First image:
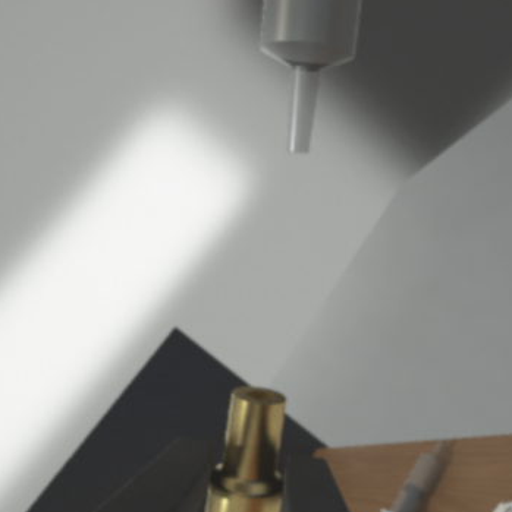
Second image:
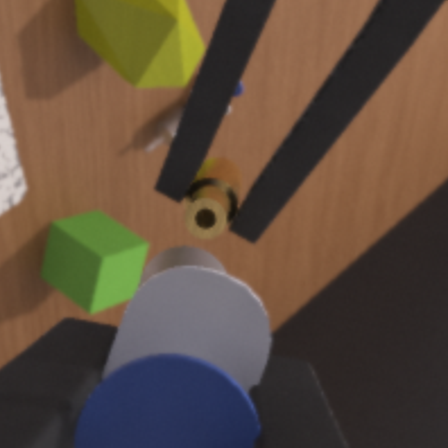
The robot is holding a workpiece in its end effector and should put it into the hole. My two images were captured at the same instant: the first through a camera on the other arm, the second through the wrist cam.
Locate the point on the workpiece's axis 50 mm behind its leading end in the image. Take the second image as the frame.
(179, 337)

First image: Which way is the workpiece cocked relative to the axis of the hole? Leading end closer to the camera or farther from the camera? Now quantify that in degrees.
farther, 5 deg

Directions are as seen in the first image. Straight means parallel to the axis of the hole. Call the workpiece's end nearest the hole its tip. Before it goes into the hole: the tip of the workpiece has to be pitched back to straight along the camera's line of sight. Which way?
Toward the lens

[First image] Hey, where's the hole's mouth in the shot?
(259, 395)

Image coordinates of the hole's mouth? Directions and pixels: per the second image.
(205, 218)

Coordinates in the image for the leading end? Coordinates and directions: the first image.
(297, 152)

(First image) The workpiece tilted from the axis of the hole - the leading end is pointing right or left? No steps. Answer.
right

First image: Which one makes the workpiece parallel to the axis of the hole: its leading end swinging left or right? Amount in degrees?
left, 3 deg

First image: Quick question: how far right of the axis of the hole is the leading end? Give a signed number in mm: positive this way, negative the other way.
1

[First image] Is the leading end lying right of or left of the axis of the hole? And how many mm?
right, 1 mm

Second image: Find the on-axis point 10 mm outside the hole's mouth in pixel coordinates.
(202, 227)

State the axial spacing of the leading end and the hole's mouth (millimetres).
54 mm

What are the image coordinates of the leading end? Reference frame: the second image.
(186, 268)

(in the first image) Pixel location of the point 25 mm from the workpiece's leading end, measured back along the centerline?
(310, 23)

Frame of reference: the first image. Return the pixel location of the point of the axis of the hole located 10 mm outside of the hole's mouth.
(265, 352)

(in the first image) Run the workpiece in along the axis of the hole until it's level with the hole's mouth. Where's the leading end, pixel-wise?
(261, 397)

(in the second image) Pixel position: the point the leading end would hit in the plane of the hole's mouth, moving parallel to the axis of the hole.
(206, 214)
